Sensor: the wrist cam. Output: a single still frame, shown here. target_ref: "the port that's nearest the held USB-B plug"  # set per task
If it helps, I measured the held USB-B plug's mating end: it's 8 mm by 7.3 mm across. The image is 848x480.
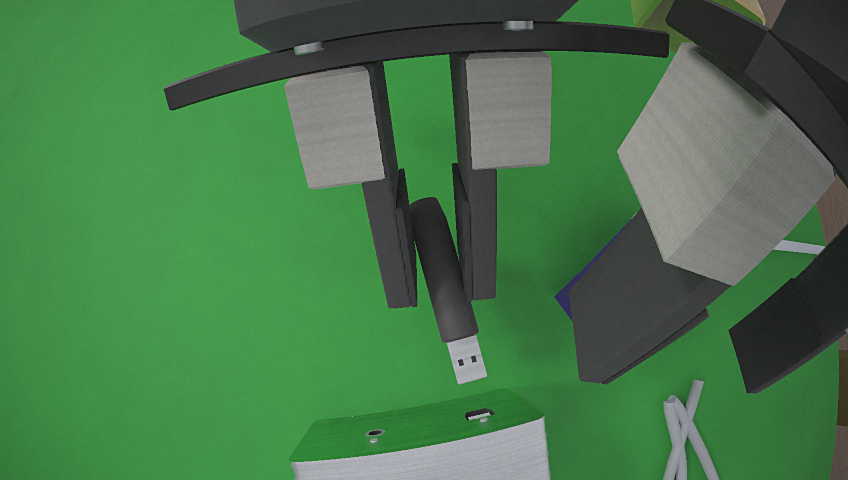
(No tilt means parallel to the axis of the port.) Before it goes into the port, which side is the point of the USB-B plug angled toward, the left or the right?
It's angled toward the right.
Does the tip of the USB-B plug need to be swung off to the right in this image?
No.
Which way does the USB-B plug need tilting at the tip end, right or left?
Left
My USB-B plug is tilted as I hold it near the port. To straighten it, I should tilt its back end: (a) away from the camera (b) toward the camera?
b
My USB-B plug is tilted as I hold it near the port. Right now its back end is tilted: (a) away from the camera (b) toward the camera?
a
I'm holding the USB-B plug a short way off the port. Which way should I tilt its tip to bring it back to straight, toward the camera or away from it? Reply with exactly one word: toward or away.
away
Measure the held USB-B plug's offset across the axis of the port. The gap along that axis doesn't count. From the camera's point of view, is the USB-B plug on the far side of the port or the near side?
The near side
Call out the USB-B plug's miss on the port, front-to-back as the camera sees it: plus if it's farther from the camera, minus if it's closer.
-4.3 mm
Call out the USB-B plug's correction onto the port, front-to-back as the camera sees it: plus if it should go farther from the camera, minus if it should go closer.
+4.3 mm
